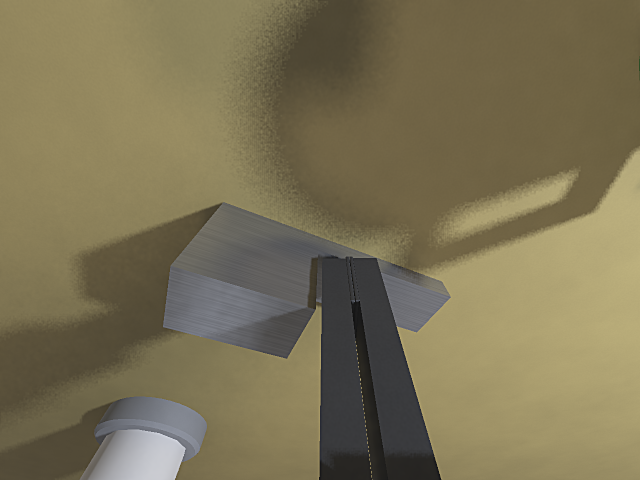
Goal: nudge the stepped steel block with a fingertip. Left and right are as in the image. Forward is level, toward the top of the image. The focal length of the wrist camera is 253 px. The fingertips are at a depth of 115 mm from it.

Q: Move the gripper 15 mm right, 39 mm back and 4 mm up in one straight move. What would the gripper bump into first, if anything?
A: Nothing

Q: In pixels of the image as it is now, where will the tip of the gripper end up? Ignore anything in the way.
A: [372, 338]

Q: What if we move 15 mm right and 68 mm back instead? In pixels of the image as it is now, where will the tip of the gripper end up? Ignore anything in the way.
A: [366, 364]

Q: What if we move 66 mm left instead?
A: [203, 274]
